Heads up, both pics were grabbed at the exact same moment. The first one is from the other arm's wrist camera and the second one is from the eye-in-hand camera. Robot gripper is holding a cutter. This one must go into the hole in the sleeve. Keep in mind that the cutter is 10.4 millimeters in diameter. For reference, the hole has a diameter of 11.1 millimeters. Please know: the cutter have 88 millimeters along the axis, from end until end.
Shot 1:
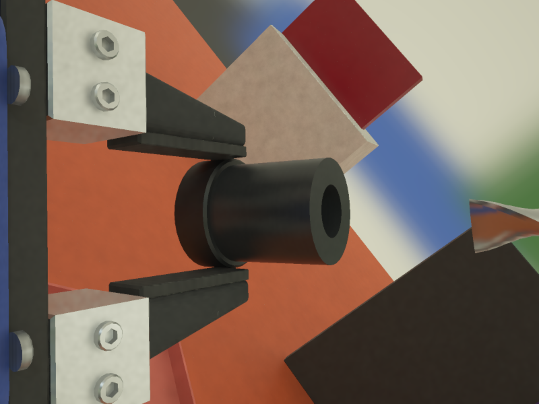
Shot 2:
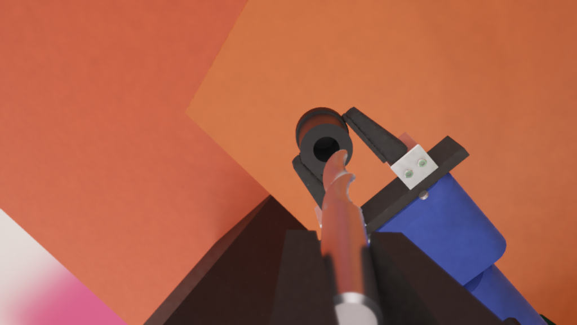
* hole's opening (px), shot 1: [331, 211]
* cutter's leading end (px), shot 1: [472, 226]
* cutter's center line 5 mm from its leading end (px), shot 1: [503, 224]
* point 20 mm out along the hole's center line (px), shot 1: [432, 209]
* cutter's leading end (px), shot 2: [337, 161]
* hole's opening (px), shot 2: [326, 149]
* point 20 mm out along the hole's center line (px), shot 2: [330, 163]
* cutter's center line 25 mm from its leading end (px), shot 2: [339, 186]
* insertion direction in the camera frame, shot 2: [0.00, -0.29, 0.96]
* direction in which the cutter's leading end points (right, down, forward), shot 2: [0.09, -0.30, 0.95]
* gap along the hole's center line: 26.7 mm
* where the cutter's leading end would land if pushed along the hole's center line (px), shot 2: [331, 143]
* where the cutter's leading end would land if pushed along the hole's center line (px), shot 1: [333, 226]
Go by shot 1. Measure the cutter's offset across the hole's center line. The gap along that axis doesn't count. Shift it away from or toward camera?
Toward
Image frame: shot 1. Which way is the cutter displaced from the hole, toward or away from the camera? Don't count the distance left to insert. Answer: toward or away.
away
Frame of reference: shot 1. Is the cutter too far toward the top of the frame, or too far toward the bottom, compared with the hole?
Too far toward the bottom
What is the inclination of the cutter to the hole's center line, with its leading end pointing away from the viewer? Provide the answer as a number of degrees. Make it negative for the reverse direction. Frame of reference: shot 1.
-3
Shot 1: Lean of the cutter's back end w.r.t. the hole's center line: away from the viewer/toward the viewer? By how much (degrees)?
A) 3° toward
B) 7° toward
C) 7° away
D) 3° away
D
